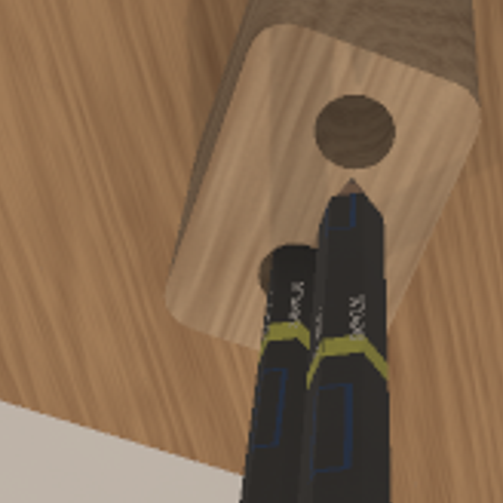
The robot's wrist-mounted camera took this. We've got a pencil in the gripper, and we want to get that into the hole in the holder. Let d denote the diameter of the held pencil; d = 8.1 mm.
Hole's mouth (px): (354, 132)
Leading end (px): (352, 181)
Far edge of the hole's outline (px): (352, 169)
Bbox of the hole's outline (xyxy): [314, 94, 395, 169]
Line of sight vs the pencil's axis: 18 deg
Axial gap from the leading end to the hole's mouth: 13.2 mm
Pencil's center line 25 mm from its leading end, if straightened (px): (346, 278)
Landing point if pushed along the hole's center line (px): (355, 136)
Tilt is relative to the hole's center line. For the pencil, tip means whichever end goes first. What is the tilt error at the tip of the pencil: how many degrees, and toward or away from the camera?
10° away from the camera
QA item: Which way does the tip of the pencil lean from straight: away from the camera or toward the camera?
The tip leans 10° away from the camera.
